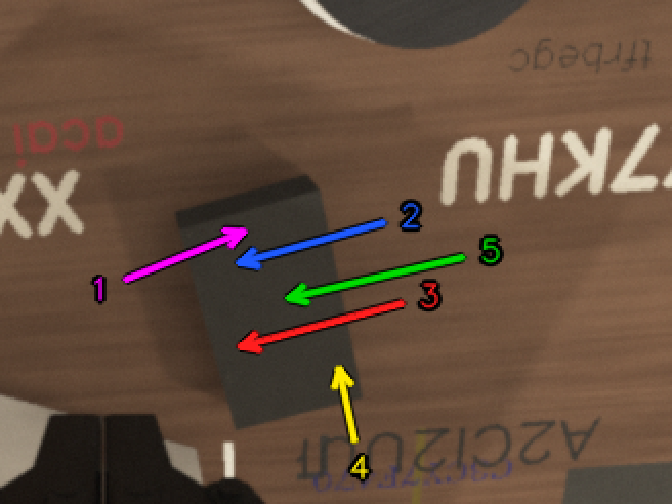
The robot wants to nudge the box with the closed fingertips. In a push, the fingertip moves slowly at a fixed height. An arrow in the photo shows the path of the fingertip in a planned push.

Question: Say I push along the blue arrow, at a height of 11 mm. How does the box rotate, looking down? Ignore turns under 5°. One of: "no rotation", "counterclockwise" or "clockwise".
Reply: counterclockwise
